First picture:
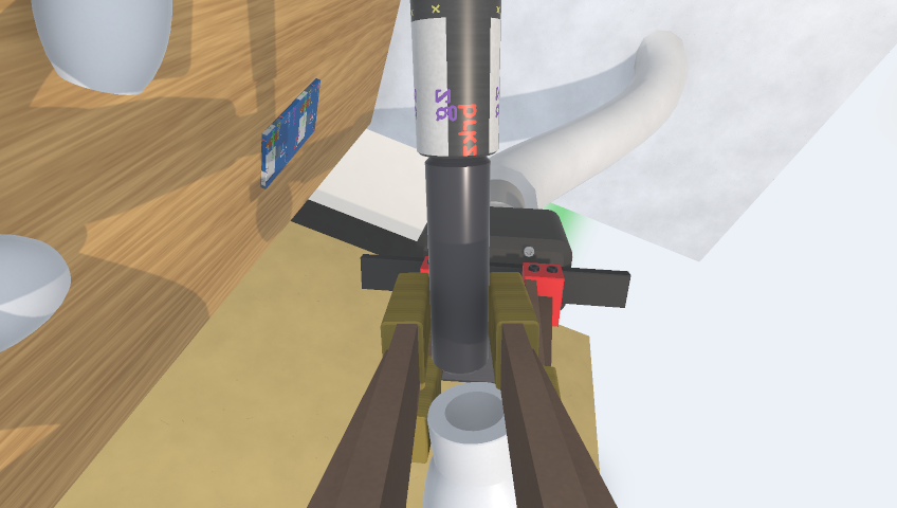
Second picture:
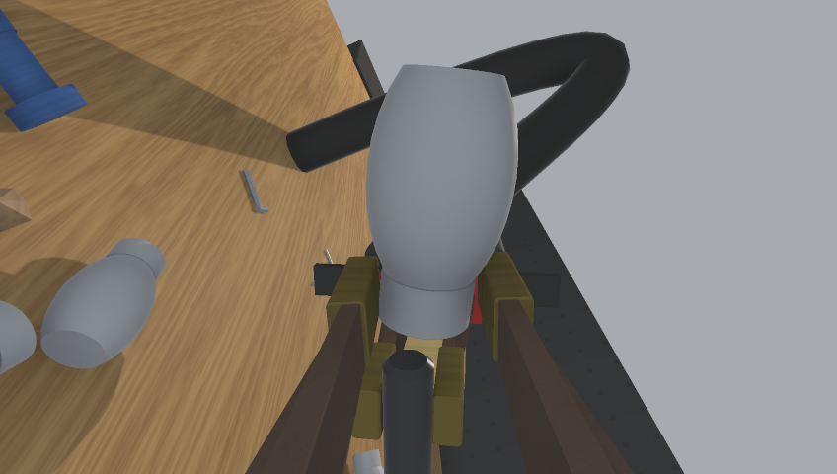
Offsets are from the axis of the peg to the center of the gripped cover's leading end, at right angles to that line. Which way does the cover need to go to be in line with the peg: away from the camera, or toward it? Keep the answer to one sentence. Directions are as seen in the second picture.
It needs to go toward the camera.
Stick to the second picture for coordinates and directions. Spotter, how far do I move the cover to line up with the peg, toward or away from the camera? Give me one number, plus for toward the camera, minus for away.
+4 mm
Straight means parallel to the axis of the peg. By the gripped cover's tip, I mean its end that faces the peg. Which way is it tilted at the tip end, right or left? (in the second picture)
left
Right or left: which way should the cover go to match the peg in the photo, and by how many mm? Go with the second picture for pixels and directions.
Left, 4 mm
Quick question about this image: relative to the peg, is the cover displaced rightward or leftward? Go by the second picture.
It's displaced rightward.
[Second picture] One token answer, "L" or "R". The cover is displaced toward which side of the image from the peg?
R
